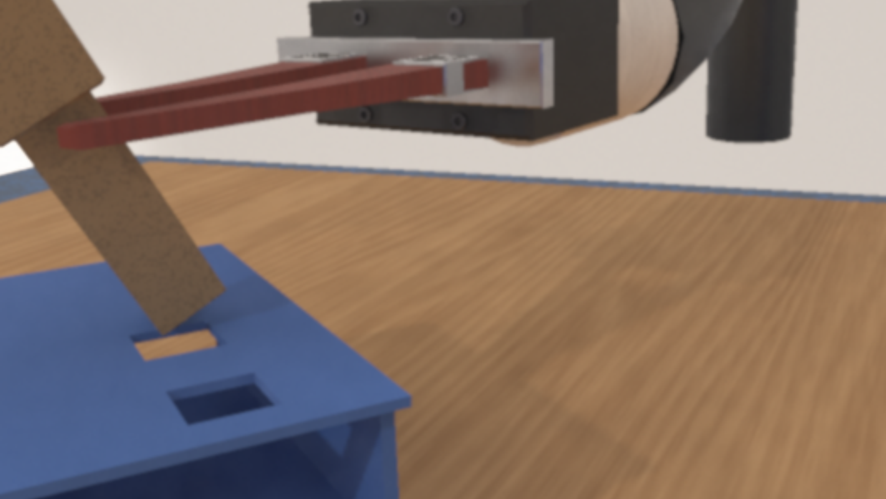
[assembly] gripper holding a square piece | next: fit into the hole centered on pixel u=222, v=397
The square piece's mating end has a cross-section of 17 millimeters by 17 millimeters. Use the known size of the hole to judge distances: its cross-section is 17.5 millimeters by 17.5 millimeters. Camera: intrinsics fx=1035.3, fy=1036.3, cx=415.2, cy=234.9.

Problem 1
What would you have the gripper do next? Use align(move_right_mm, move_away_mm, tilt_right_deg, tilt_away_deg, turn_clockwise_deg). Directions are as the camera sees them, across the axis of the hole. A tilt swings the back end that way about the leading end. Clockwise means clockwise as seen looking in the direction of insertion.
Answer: align(5.8, -45.9, 25, 17, 2)
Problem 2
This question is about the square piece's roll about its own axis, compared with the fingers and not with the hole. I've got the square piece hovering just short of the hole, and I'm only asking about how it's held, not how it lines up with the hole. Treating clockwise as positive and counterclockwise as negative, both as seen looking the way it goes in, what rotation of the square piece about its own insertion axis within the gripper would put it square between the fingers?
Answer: -24°
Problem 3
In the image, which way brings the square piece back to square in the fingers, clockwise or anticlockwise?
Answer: anticlockwise
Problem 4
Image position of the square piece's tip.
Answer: (183, 298)
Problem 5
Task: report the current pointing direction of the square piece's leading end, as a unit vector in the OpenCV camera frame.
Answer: [0.38, 0.73, 0.56]
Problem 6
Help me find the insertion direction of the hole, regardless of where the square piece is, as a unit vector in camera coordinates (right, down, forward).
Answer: [0.04, 0.97, 0.26]
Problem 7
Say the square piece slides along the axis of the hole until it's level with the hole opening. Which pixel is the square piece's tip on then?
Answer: (186, 322)
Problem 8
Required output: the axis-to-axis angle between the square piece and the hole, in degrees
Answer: 30
